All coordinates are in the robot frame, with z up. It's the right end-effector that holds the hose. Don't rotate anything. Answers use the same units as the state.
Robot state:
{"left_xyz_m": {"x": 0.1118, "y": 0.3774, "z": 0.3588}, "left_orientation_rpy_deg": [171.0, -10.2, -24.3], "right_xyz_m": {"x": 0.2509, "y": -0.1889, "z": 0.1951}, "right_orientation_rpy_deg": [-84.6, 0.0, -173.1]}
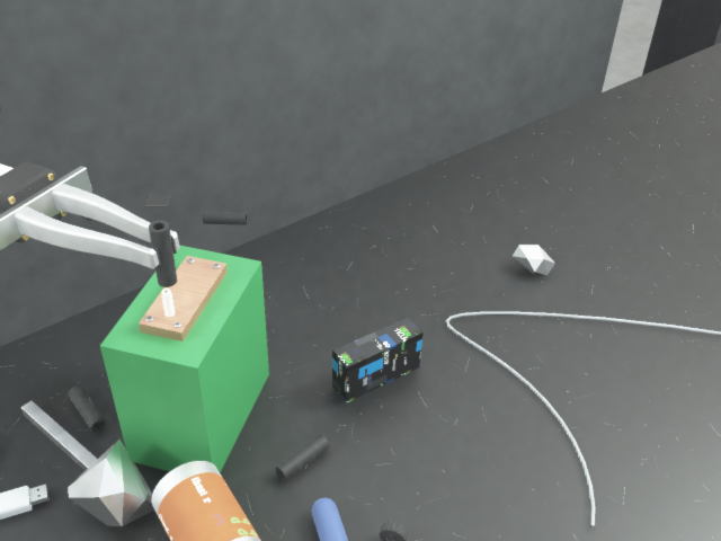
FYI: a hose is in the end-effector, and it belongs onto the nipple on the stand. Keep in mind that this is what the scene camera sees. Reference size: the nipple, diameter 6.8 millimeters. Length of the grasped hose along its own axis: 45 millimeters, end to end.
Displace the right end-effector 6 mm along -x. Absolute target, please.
{"x": 0.2449, "y": -0.1889, "z": 0.1951}
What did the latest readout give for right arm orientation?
[-84.6, 0.0, -173.1]
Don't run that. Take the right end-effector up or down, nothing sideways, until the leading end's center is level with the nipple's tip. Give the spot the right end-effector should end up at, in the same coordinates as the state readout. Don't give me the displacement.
{"x": 0.2509, "y": -0.1889, "z": 0.1793}
